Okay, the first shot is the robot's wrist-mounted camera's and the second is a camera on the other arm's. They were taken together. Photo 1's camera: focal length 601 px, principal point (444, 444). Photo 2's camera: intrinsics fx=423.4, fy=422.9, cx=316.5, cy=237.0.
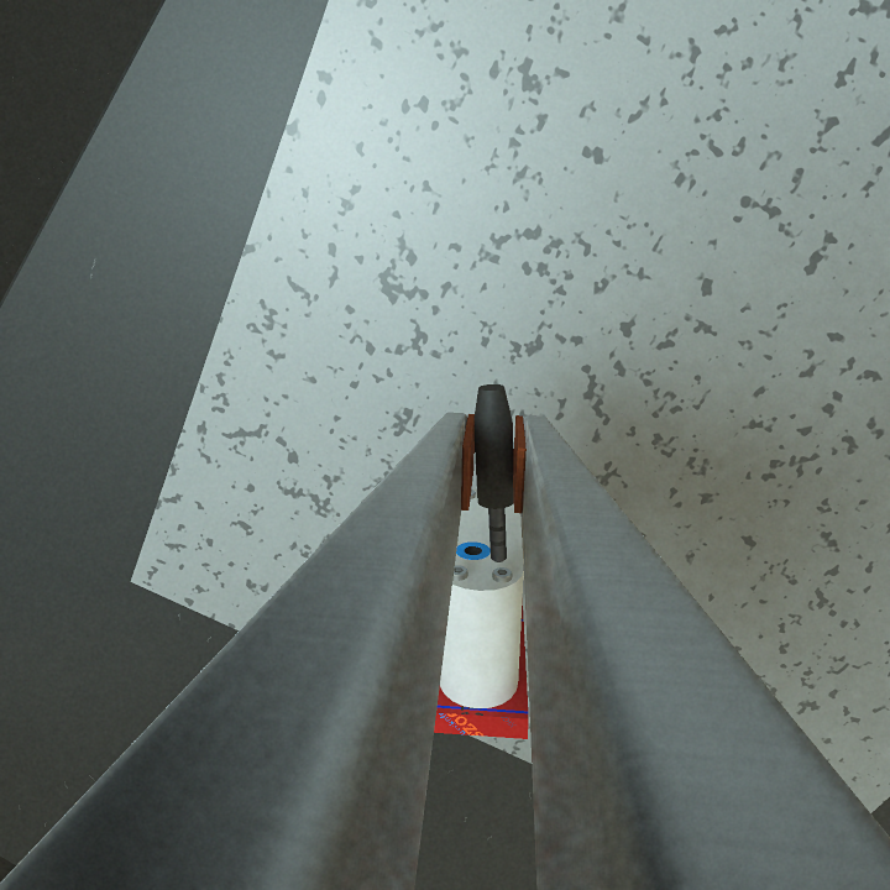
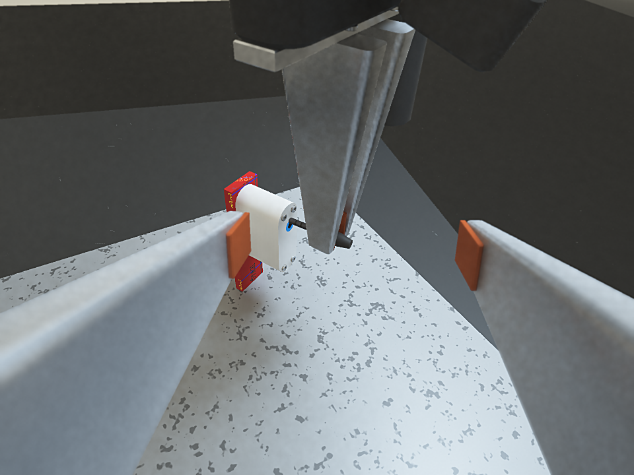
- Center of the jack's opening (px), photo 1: (473, 550)
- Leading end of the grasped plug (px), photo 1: (498, 559)
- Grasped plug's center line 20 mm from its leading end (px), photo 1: (495, 474)
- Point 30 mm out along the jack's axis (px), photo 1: (474, 429)
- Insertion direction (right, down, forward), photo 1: [0.00, 0.94, 0.35]
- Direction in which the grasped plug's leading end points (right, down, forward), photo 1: [0.07, 0.94, 0.34]
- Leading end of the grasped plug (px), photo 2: (289, 220)
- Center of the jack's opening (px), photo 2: (290, 225)
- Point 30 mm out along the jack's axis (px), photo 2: (333, 245)
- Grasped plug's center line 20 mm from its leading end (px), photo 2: (320, 232)
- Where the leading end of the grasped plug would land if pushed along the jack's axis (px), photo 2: (283, 217)
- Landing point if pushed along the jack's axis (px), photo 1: (498, 575)

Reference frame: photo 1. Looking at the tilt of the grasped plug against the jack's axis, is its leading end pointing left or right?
Right

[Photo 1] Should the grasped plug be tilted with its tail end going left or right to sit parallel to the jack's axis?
Right

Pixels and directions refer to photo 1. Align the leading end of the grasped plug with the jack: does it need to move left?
Yes

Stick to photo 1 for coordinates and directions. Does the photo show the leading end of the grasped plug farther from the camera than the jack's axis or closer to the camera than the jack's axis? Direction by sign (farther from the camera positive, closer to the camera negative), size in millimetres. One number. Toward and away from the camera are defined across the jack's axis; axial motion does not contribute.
-10

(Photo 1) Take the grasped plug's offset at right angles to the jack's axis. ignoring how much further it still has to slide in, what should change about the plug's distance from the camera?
make it farther

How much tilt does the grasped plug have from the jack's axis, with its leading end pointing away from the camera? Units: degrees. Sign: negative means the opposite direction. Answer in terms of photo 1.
-0.2

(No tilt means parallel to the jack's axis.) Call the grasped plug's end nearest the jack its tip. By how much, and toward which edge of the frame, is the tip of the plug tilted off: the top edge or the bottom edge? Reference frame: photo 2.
2.6° toward the bottom edge

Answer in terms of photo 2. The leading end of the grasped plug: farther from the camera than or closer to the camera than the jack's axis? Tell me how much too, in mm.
11 mm closer

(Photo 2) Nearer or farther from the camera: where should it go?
farther

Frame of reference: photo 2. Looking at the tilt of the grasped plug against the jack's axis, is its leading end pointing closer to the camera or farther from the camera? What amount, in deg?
2.7 degrees closer

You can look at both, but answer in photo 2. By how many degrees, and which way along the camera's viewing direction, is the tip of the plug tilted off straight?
2.7° toward the camera
